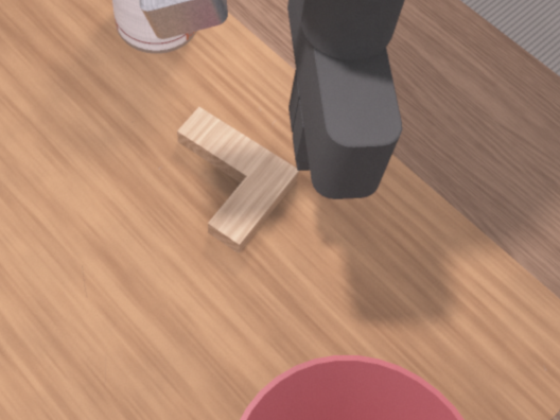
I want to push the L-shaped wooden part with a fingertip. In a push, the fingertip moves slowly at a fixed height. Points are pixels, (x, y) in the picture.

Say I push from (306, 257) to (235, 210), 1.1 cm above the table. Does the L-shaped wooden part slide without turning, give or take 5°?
No
